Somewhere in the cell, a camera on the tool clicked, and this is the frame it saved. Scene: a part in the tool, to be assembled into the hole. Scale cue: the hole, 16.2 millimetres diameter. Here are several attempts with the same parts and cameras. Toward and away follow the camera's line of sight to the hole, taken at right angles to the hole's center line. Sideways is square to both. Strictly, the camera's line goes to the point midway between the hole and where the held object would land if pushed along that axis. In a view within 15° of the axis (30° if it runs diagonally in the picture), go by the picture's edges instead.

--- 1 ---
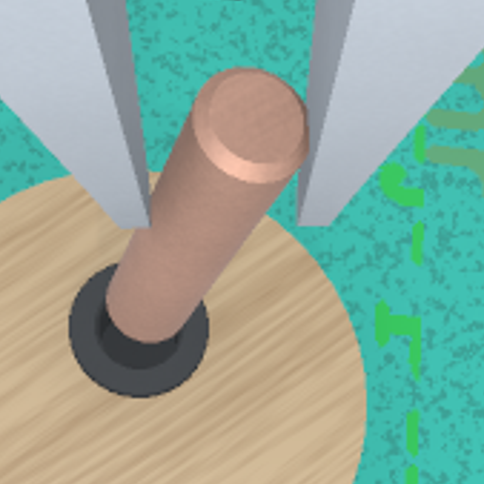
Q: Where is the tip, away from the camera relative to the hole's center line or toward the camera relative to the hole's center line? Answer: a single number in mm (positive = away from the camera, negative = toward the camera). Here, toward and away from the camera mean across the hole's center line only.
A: 1.8

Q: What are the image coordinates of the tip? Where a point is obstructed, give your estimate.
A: (146, 305)

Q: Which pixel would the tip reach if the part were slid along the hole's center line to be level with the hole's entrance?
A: (145, 317)

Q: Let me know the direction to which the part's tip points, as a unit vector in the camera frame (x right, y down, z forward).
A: [-0.27, 0.19, 0.94]

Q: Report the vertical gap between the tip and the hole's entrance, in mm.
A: 7.8

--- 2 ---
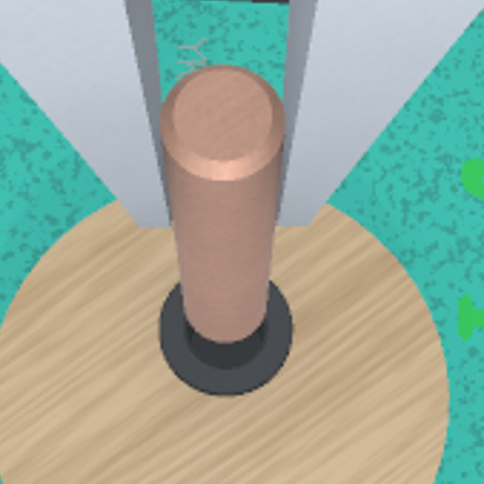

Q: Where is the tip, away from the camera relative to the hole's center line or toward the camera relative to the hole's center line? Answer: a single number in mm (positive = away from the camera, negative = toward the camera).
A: 0.0

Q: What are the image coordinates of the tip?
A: (225, 305)

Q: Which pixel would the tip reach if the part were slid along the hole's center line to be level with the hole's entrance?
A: (225, 327)

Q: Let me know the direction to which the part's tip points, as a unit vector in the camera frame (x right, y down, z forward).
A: [-0.01, 0.19, 0.98]

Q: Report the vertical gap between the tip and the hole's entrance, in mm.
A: 14.4

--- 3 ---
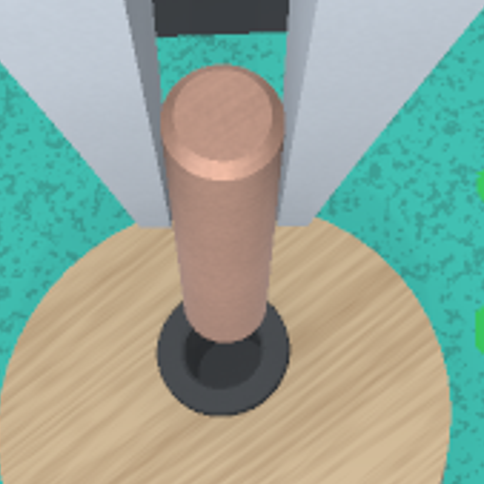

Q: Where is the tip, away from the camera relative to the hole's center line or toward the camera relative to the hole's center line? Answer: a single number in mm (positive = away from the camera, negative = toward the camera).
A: 1.3

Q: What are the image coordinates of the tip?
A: (225, 305)

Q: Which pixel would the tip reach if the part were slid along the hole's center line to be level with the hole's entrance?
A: (238, 333)

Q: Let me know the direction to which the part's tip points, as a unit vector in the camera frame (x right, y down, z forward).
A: [-0.01, 0.19, 0.98]

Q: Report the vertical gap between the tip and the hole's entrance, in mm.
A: 16.2

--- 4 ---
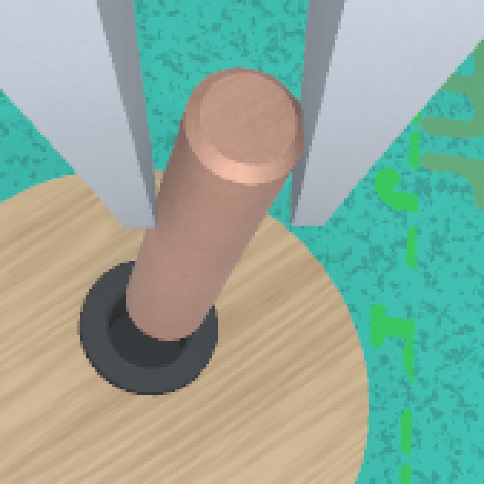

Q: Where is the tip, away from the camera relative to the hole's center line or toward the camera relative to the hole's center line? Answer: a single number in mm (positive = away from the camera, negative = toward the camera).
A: 2.1

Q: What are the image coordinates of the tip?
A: (165, 302)

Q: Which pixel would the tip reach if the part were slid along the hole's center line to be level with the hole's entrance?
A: (160, 317)

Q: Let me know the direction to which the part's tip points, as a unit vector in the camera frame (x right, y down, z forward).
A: [-0.21, 0.18, 0.96]

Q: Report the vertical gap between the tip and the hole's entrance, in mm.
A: 9.9

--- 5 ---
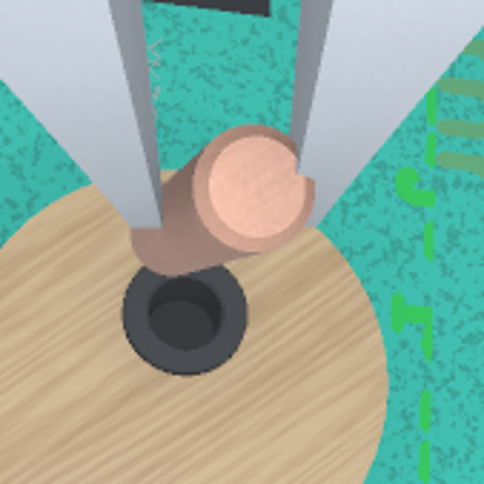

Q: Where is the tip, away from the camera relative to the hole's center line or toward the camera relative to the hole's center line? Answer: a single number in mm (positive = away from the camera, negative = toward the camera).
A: 3.7

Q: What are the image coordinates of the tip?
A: (170, 234)

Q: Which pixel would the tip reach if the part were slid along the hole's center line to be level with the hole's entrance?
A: (160, 288)

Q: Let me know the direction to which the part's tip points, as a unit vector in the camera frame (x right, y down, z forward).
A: [-0.21, -0.11, 0.97]

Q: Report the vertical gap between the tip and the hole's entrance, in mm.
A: 31.2

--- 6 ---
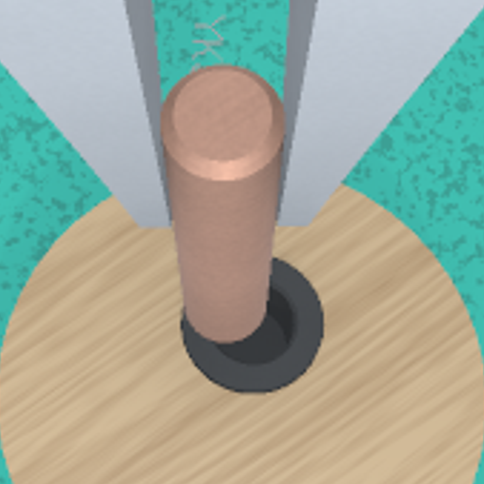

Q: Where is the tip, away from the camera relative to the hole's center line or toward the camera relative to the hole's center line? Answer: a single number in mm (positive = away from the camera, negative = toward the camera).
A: 1.6

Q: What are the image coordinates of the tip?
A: (225, 305)

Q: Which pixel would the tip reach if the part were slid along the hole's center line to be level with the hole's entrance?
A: (225, 307)

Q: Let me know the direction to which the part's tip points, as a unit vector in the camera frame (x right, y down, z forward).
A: [-0.01, 0.19, 0.98]

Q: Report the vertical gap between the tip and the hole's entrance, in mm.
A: 1.1
